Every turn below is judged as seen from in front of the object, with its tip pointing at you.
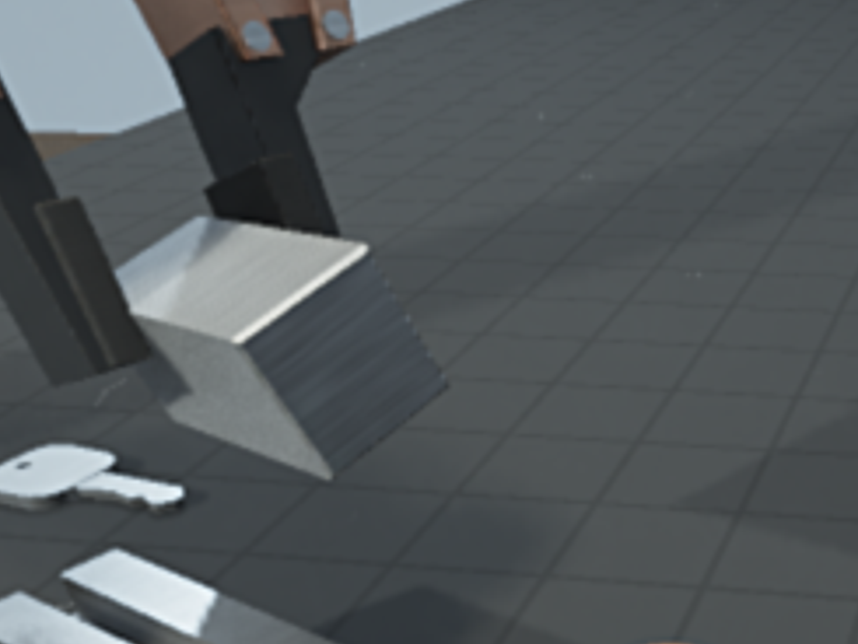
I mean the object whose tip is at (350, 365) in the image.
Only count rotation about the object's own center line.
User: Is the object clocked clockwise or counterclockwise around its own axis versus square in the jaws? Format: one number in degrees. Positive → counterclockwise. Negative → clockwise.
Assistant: 18
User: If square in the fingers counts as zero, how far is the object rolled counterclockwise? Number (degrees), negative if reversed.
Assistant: 18
